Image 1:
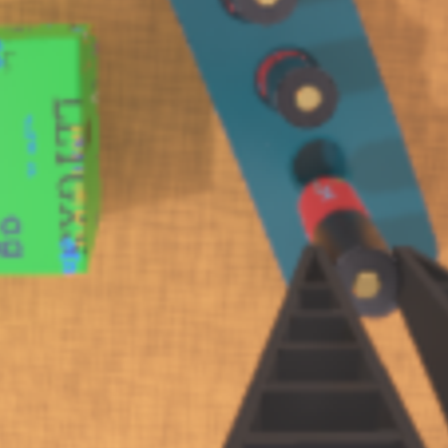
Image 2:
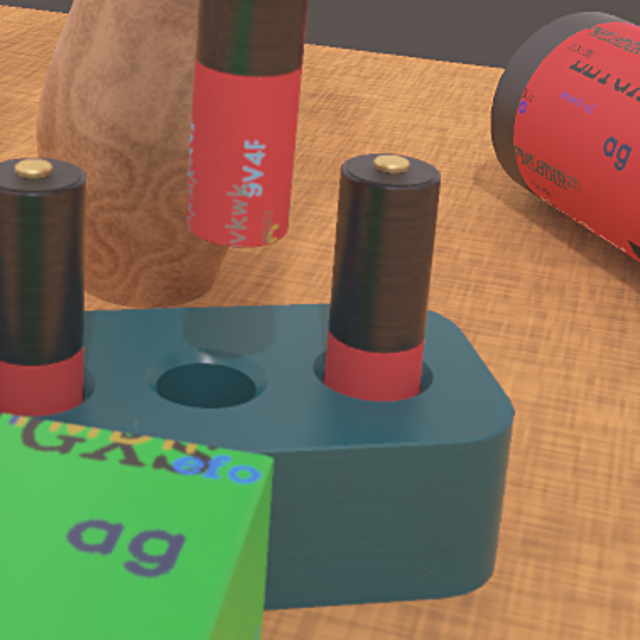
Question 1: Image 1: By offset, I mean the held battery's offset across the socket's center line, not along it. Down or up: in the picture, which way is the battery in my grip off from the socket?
down
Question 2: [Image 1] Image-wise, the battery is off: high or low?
Low
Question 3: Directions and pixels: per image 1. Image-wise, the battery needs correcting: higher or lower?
Higher
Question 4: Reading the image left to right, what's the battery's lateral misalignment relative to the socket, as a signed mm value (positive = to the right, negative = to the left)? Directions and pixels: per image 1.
-2.4 mm
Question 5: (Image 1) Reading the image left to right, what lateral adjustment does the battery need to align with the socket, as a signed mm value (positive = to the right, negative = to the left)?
+2.4 mm
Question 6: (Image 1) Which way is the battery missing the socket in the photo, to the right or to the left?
It's missing it to the left.
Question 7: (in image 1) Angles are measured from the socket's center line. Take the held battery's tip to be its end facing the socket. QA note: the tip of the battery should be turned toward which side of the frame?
Left
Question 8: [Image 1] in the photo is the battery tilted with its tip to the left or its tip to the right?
right
